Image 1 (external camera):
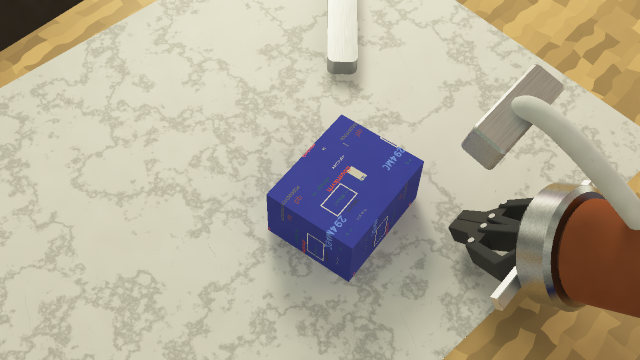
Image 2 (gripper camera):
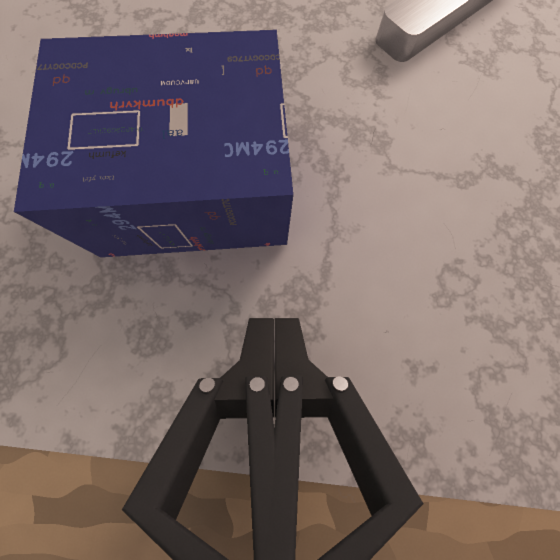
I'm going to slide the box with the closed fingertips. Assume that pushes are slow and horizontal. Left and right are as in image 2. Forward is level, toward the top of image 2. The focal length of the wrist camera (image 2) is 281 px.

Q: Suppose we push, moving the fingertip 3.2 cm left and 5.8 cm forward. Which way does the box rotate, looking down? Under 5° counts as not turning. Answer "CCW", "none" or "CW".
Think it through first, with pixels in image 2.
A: The push goes from [274, 328] to [203, 198].
In image 2, it goes mostly up.
The center of mass is at [179, 155]. Projected to the push's height, it's at [187, 170].
The push's line passes through the center of mass.
Pushing up, through the center of mass, slides it with almost no turn.
Answer: none

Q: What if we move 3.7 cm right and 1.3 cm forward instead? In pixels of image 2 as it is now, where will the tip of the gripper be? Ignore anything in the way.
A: [364, 298]

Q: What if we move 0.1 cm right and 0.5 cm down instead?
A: [276, 329]

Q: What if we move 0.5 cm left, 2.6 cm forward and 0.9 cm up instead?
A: [261, 260]
